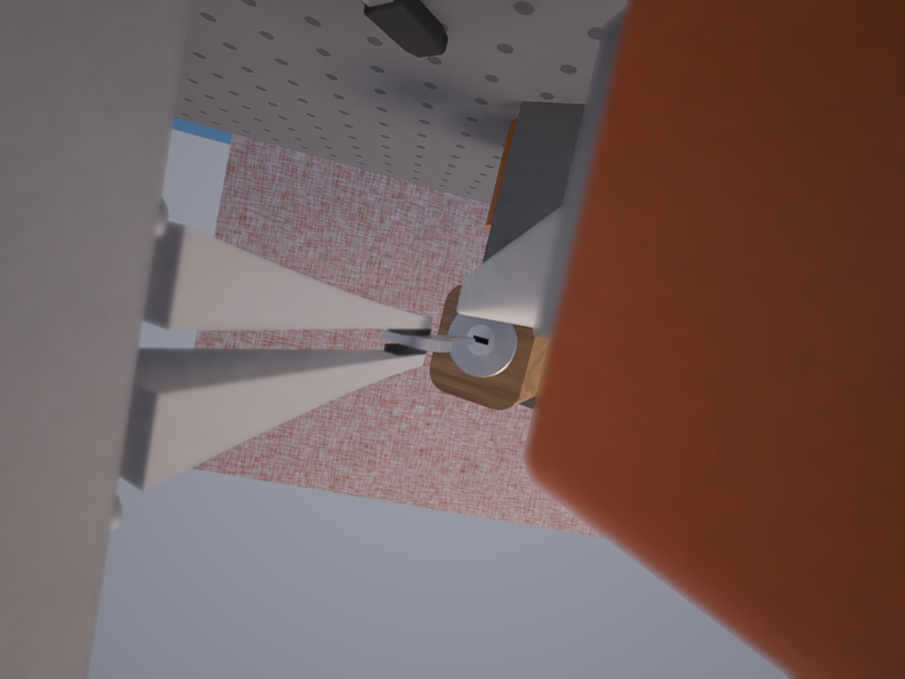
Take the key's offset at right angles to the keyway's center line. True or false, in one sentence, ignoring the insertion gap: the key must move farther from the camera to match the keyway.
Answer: False, it must not move farther from the camera.
